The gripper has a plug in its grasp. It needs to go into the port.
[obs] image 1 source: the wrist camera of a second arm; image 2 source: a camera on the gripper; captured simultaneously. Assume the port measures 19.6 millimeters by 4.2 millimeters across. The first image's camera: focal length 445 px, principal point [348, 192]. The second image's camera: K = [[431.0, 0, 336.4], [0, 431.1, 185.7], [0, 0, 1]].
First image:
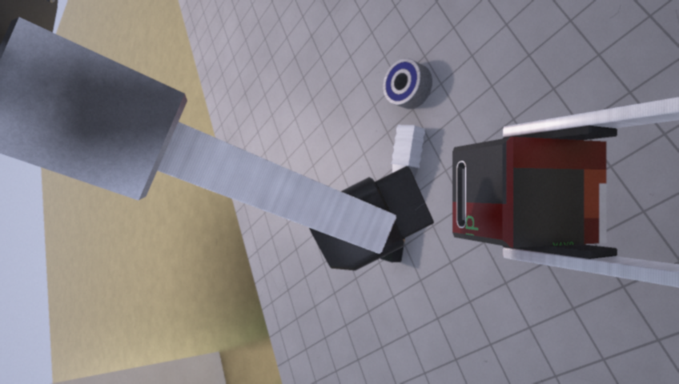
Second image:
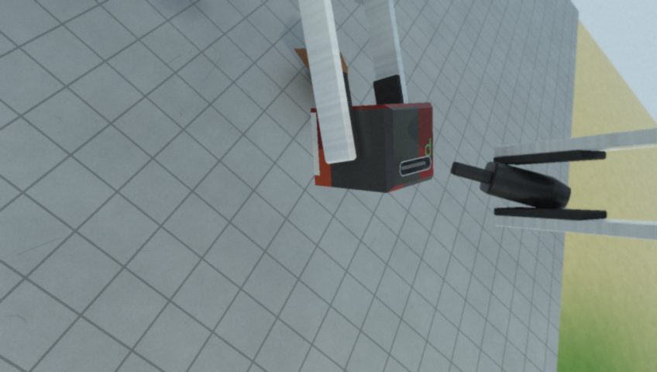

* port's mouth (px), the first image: [461, 194]
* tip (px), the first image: [420, 194]
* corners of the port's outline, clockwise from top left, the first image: [457, 162], [465, 161], [465, 227], [457, 226]
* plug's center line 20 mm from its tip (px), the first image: [359, 225]
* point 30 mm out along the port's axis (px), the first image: [368, 194]
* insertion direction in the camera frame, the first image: [0.95, 0.00, 0.32]
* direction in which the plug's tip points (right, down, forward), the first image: [0.89, -0.45, 0.00]
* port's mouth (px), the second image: [416, 165]
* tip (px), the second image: [453, 167]
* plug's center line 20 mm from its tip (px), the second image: [517, 184]
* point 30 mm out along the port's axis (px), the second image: [504, 170]
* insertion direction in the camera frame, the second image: [-0.75, -0.08, 0.65]
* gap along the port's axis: 13.7 mm
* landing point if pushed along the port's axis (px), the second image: [416, 165]
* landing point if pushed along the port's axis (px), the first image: [461, 194]
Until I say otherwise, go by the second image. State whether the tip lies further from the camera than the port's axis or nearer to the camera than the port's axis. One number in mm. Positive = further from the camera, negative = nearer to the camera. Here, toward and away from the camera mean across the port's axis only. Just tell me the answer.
0.0
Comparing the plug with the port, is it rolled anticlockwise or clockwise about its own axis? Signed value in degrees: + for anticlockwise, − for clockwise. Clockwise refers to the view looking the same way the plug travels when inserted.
-11.1
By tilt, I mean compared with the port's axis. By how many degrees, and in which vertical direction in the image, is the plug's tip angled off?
12.1° up
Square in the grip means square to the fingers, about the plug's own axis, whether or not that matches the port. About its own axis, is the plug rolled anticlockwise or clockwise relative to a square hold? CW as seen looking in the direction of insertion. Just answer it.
anticlockwise
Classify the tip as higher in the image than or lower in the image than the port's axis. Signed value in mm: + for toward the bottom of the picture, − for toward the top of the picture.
0.0
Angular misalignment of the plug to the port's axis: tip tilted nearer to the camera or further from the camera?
nearer
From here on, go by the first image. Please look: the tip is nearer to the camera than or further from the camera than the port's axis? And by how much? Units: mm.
0.1 mm further
